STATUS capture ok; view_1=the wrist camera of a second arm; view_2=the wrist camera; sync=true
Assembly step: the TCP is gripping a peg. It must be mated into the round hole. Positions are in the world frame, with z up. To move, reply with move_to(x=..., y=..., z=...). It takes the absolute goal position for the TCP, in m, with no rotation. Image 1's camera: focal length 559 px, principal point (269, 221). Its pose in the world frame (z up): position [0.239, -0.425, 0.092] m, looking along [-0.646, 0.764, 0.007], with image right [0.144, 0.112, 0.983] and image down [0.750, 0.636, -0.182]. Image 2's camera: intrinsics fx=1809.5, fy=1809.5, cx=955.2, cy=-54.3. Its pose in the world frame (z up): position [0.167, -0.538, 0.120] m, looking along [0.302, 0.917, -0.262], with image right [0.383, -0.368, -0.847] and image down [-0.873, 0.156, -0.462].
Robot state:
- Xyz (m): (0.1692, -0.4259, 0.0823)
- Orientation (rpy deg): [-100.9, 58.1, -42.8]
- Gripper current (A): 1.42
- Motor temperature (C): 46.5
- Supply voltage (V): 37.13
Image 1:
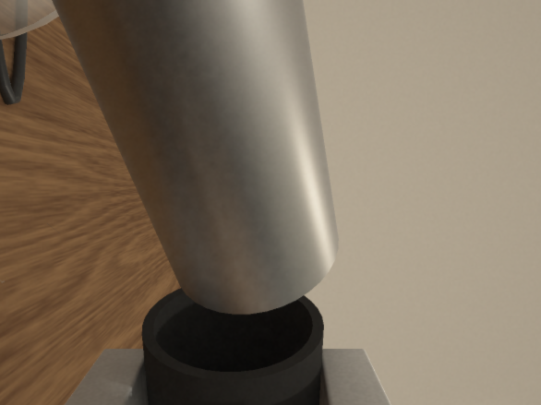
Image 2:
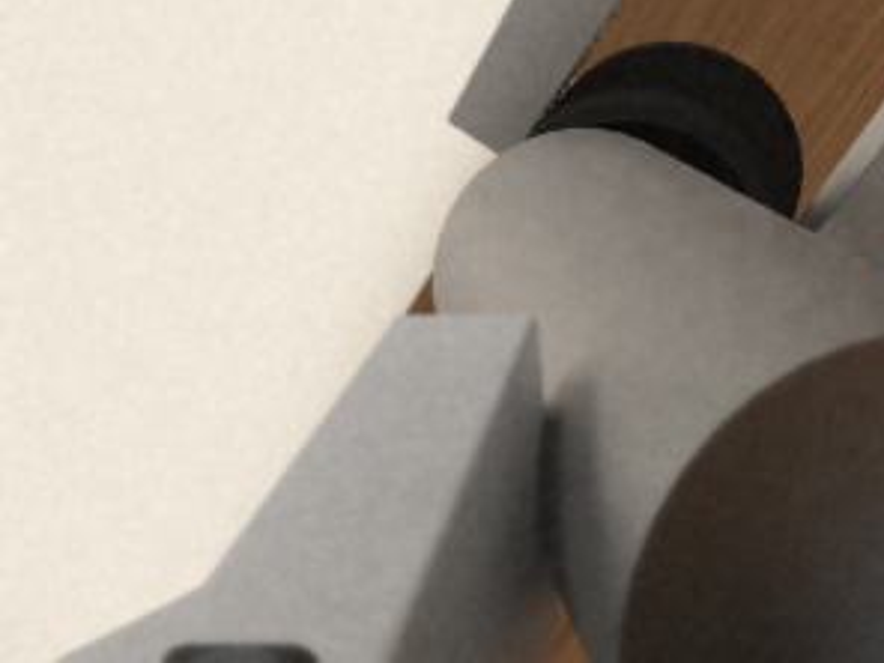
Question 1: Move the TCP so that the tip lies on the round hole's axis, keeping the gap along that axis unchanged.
move_to(x=0.1676, y=-0.4259, z=0.0784)
